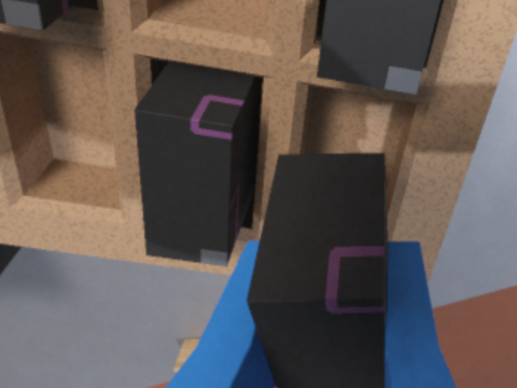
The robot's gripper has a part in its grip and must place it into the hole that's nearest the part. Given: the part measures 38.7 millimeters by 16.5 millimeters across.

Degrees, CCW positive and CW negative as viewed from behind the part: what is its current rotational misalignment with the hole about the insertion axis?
11°
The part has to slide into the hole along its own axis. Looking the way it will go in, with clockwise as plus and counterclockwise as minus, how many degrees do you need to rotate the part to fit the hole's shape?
+11°
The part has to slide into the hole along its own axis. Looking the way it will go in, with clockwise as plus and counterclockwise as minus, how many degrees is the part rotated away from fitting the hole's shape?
-11°
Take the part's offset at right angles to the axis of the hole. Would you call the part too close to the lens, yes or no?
Yes
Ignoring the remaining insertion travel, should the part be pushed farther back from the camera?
Yes.
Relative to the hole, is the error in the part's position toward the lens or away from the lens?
Toward the lens
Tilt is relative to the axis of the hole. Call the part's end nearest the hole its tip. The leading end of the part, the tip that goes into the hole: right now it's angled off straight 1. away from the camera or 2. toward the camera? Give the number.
2
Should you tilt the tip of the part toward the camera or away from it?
away
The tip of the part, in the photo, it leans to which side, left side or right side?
left
